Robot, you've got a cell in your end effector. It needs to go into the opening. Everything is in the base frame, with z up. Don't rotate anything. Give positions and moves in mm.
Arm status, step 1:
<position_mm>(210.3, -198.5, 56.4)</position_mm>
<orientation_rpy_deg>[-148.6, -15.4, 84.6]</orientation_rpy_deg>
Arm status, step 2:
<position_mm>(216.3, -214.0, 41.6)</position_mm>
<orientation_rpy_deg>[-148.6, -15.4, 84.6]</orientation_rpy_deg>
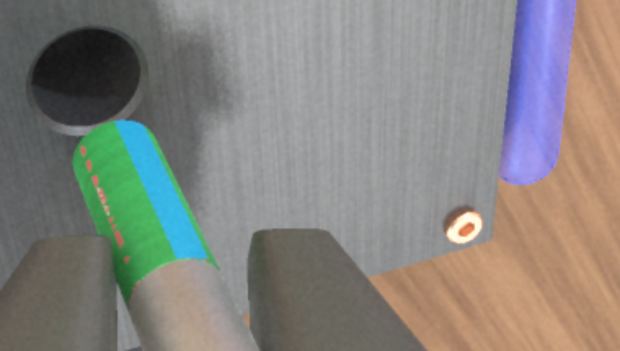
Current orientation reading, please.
[-148.6, -15.4, 84.6]

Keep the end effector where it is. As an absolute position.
(216.3, -214.0, 41.6)

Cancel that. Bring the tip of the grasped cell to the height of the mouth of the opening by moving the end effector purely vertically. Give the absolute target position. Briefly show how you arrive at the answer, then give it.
Now at (216.3, -214.0, 41.6)
Move by (0.0, 0.0, -2.8)
x: 216.3 + 0.0 = 216.3
y: -214.0 + 0.0 = -214.0
z: 41.6 - 2.8 = 38.8
Final answer: (216.3, -214.0, 38.8)

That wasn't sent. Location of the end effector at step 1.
(210.3, -198.5, 56.4)
